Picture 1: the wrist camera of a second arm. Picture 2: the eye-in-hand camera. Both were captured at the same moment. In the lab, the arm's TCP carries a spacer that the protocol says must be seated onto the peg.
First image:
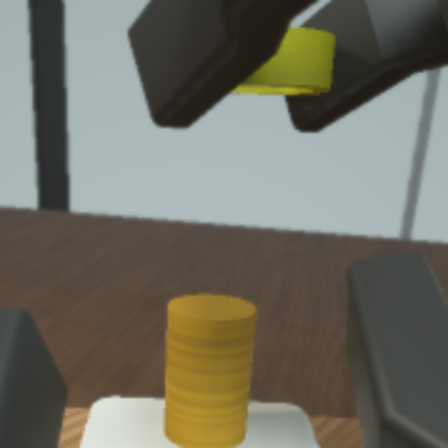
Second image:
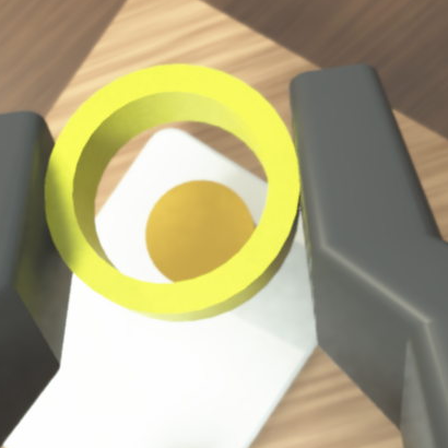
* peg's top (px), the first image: (212, 306)
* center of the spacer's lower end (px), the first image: (256, 90)
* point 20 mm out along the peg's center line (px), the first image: (217, 216)
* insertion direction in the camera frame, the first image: [-0.04, 0.91, 0.41]
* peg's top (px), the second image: (198, 233)
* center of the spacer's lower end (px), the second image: (181, 205)
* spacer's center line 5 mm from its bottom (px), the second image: (174, 194)
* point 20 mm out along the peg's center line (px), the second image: (179, 212)
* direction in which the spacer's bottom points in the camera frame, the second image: [0.18, 0.23, 0.96]
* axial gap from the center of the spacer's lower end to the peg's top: 44.7 mm
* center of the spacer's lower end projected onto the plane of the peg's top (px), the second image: (224, 255)
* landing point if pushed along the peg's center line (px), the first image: (239, 308)
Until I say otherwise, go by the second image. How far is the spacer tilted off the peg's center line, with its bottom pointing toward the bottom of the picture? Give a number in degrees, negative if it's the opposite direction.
2.7
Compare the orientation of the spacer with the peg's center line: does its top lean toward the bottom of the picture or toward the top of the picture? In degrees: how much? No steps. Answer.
2.7 degrees up
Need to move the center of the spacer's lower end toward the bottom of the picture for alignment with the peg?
no
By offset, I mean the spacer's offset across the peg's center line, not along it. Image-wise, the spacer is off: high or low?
Low
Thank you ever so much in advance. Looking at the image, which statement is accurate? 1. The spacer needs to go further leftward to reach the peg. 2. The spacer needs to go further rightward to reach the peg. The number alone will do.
1
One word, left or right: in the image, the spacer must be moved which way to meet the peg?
left
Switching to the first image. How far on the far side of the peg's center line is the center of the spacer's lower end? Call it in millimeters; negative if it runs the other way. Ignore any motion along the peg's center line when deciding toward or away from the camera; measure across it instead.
-0.2
